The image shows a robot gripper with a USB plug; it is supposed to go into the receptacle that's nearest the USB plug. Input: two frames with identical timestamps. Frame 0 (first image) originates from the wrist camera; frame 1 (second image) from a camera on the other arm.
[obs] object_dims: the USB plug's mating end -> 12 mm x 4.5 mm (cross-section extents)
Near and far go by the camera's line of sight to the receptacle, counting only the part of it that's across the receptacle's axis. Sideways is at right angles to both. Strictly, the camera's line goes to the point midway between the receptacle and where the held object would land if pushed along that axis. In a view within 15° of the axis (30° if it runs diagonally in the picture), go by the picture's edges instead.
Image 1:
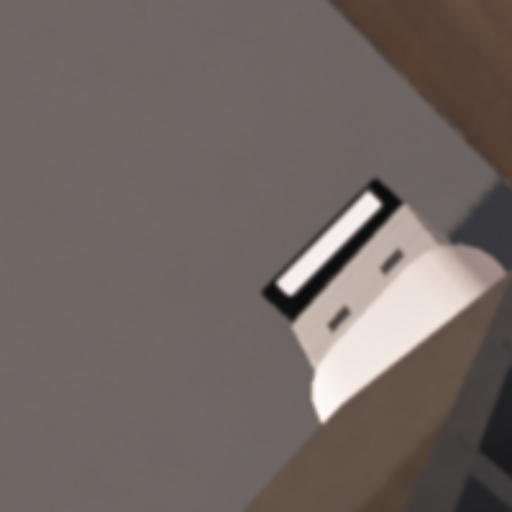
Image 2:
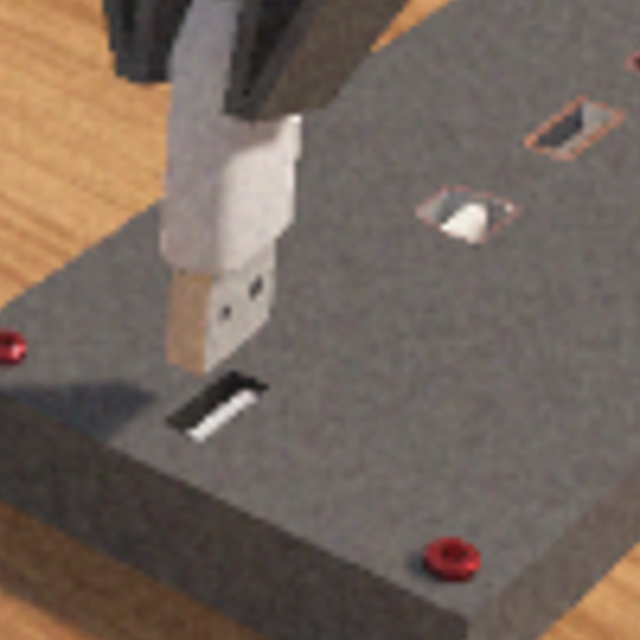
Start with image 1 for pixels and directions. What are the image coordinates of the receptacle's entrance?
[339, 255]

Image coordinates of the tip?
[369, 282]

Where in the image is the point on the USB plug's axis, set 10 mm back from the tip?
[403, 332]

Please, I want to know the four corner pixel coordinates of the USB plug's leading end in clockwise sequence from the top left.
[405, 200], [449, 240], [335, 363], [290, 325]

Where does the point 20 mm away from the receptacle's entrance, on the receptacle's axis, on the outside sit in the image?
[393, 354]

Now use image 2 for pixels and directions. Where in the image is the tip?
[217, 341]

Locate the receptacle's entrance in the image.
[215, 404]

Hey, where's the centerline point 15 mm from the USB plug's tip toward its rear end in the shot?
[227, 210]

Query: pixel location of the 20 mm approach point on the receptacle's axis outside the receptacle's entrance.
[235, 234]

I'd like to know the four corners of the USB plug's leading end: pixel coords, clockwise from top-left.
[164, 362], [231, 306], [270, 320], [202, 378]

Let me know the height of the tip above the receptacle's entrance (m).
0.0082

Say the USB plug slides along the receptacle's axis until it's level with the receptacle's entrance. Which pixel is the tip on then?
[210, 409]

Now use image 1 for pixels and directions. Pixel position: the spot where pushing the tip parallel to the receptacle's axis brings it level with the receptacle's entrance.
[348, 245]

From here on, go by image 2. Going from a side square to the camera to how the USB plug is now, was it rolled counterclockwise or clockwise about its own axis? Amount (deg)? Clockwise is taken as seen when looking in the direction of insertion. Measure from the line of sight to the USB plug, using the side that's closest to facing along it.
31° clockwise

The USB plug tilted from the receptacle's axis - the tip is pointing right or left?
right

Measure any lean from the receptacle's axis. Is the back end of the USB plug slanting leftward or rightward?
It slants leftward.

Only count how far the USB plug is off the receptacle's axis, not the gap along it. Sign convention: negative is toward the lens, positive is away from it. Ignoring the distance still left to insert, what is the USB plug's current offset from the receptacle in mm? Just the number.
-0.9

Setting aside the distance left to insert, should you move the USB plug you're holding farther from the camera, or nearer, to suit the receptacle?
Farther
